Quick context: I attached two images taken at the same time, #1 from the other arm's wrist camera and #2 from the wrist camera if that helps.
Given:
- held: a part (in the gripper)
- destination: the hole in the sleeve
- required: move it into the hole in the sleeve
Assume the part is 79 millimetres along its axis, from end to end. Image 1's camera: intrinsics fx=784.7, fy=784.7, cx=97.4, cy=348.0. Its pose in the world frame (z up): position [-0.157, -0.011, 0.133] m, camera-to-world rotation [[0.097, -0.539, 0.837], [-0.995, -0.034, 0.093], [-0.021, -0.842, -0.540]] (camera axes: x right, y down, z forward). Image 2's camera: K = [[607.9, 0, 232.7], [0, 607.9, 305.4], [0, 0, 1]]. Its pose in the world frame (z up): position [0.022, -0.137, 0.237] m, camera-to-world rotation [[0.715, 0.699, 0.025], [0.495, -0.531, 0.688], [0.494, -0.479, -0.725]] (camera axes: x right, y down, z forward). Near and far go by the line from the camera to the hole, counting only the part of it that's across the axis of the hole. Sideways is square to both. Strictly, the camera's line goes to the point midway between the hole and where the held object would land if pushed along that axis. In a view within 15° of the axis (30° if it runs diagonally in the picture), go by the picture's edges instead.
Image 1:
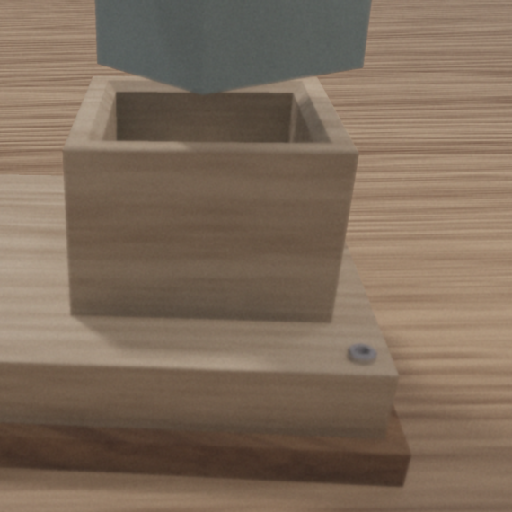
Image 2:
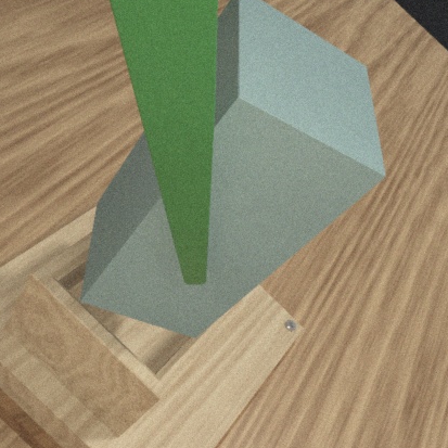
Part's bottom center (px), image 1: (224, 66)
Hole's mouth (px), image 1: (205, 107)
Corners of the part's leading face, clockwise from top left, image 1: (97, 64), (241, 44), (363, 68), (201, 95)
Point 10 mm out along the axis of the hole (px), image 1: (208, 56)
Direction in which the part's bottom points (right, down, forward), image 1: [0.04, 0.87, 0.50]
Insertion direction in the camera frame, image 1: [0.02, 0.84, 0.54]
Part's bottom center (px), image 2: (145, 270)
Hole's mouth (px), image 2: (149, 289)
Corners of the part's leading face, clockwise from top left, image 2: (96, 203), (199, 244), (195, 338), (79, 302)
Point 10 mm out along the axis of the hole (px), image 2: (162, 273)
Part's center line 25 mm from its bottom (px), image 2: (185, 224)
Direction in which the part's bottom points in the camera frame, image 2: [-0.54, 0.46, 0.71]
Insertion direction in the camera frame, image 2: [-0.49, 0.48, 0.73]
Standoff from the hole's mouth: 9.1 mm
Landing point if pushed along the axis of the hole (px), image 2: (134, 285)
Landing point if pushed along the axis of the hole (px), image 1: (221, 113)

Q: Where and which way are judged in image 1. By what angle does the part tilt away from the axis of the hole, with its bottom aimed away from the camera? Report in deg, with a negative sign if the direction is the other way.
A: -3

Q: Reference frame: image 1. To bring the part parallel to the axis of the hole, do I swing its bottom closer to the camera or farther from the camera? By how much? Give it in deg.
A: 3° farther

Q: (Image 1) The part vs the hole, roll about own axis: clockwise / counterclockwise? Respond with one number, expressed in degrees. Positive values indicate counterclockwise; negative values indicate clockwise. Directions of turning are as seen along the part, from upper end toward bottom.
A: +34

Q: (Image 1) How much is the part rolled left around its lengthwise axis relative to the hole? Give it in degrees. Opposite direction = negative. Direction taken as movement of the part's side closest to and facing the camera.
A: -34

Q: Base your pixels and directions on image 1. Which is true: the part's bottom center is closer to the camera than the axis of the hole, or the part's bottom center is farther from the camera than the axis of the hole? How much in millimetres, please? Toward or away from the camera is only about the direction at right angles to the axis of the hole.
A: 4.0 mm closer

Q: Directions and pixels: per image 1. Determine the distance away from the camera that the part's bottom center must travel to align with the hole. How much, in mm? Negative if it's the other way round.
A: +4.0

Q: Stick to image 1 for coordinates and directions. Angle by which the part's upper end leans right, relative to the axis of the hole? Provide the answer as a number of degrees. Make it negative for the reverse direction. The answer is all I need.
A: -1

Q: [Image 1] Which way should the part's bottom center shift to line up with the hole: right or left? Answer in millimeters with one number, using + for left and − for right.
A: +3.2

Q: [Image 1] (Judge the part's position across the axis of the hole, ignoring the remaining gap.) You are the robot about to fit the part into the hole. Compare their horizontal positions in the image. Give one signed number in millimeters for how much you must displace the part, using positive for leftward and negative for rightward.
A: +3.2 mm

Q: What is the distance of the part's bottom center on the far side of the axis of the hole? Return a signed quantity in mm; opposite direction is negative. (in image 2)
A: -2.3

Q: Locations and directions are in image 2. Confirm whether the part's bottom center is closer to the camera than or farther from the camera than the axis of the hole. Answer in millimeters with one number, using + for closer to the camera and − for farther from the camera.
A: +2.3
